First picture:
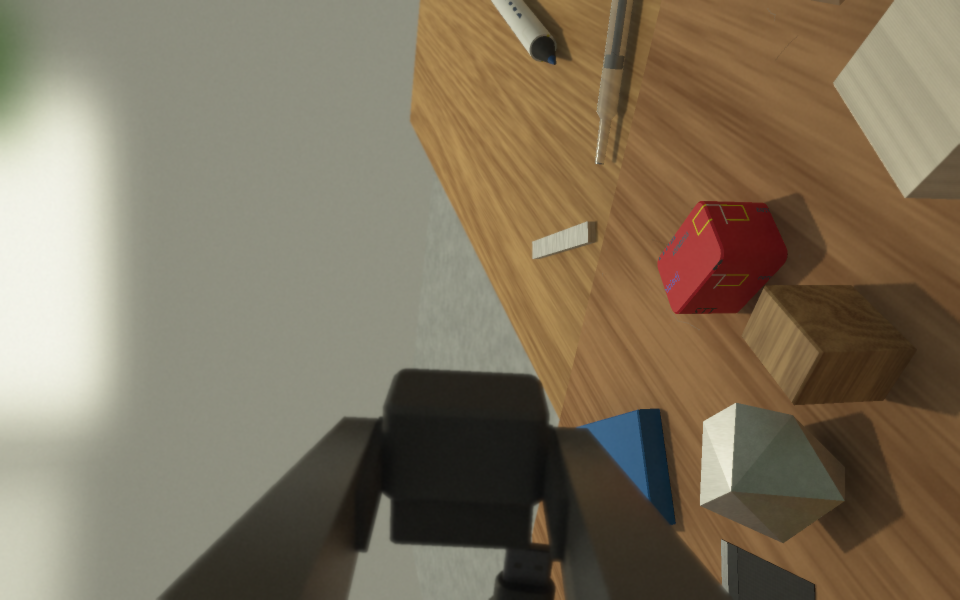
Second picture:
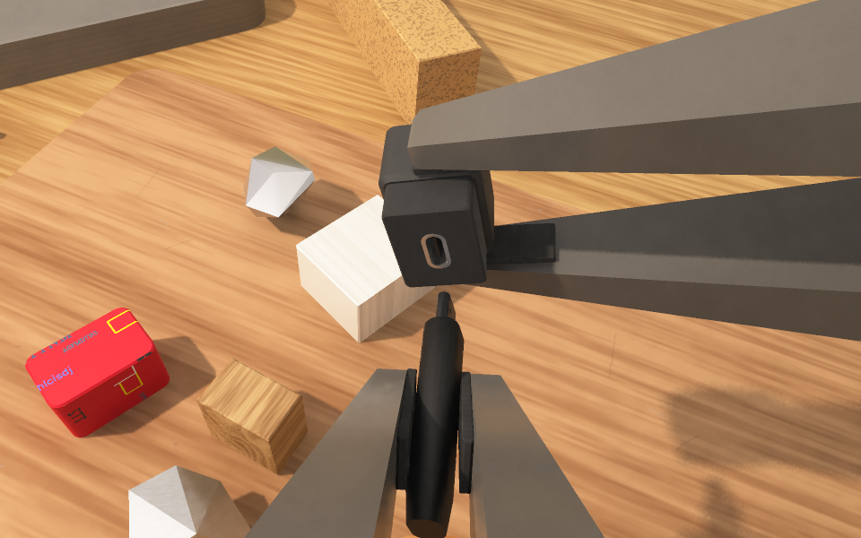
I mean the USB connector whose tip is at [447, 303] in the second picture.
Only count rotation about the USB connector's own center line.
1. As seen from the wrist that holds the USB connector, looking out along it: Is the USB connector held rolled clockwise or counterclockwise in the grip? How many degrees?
counterclockwise, 14°

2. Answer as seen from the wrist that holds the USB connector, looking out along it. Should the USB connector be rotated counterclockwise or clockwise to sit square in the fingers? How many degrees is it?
clockwise, 14°
